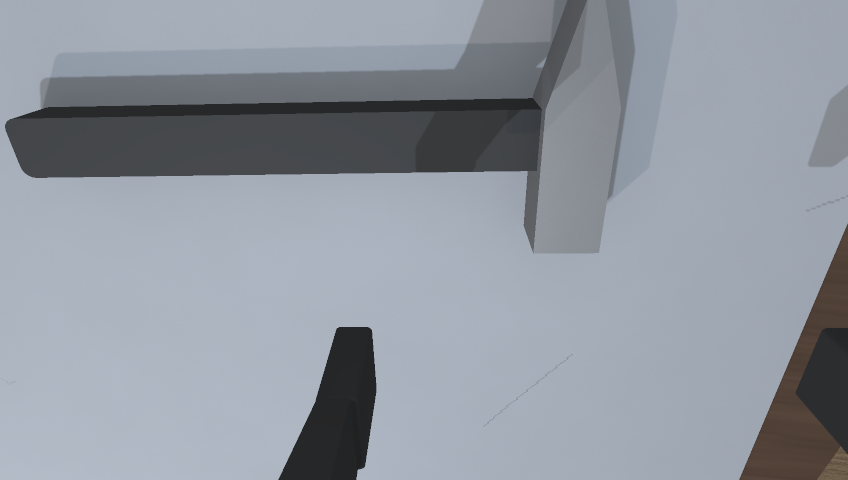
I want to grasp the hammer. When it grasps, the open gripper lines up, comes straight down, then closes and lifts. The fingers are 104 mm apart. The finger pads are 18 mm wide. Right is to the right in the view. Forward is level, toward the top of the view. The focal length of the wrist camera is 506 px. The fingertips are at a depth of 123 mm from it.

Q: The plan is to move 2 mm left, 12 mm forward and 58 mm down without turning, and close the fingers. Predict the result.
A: It's held firmly, and lifts cleanly.

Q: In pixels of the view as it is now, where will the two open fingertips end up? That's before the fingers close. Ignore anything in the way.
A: (385, 216) and (699, 215)

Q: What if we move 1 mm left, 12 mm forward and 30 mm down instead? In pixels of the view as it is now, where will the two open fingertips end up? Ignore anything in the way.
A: (381, 259) and (750, 258)

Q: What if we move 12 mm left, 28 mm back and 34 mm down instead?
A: (353, 357) and (671, 358)

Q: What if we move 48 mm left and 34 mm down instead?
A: (229, 284) and (570, 283)

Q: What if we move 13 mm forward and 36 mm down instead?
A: (386, 244) and (741, 243)

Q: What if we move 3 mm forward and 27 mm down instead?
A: (384, 289) and (748, 289)
